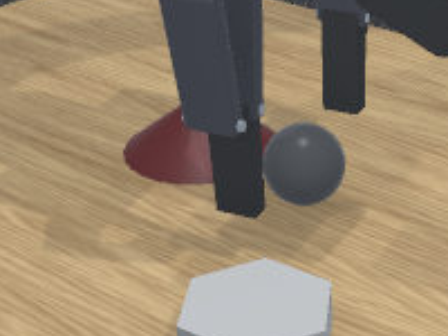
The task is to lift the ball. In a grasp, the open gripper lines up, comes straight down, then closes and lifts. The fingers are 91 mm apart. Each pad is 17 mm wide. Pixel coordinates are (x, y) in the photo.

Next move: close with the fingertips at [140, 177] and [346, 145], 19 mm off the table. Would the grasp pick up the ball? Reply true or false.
true
